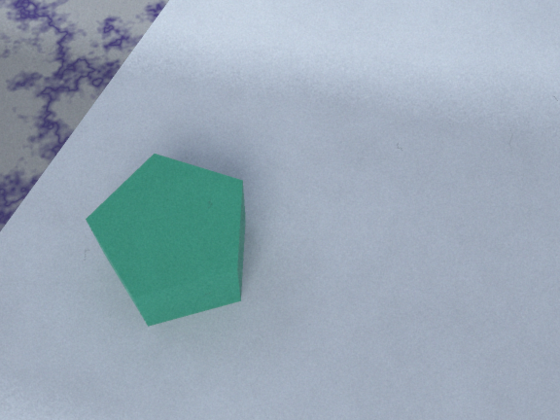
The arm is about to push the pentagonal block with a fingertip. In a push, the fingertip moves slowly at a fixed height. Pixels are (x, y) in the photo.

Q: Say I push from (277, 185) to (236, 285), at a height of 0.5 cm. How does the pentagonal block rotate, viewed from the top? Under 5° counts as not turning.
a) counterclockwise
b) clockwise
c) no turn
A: b
